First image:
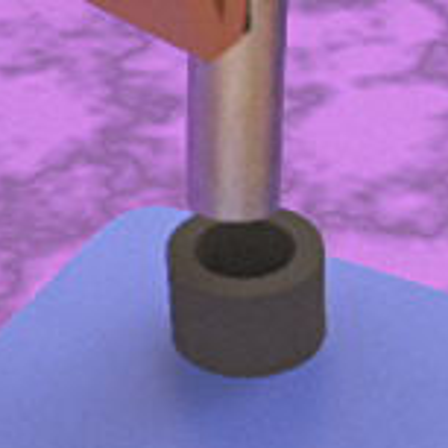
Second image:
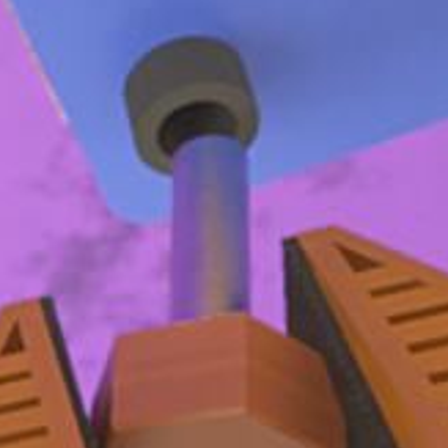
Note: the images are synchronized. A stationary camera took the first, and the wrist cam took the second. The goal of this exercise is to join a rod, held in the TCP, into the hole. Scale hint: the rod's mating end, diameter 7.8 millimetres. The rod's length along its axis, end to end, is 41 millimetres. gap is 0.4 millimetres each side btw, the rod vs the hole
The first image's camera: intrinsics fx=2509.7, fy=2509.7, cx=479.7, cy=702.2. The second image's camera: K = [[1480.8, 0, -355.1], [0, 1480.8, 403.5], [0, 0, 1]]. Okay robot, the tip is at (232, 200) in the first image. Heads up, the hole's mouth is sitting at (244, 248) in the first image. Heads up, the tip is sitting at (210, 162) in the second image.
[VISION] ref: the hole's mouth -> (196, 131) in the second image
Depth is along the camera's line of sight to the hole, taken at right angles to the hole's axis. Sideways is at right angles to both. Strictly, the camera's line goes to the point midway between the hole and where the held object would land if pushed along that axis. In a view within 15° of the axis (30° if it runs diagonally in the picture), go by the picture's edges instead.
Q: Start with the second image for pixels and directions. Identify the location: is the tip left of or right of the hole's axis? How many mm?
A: 0 mm
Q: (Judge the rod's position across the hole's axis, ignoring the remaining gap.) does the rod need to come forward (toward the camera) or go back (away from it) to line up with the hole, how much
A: forward, 1 mm
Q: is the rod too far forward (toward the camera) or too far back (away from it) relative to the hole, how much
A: too far back, 1 mm
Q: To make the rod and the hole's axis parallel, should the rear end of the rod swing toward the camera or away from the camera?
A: toward
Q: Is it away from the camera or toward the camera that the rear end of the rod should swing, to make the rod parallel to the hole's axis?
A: toward
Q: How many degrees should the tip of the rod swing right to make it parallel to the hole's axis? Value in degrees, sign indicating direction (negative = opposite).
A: -10
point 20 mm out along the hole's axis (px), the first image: (234, 35)
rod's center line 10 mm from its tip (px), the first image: (235, 84)
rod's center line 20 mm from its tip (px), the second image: (210, 304)
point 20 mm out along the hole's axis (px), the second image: (231, 255)
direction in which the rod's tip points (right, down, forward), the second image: [0.21, -0.80, 0.55]
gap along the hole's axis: 5 mm
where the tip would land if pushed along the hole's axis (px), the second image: (202, 134)
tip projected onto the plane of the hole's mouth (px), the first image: (235, 249)
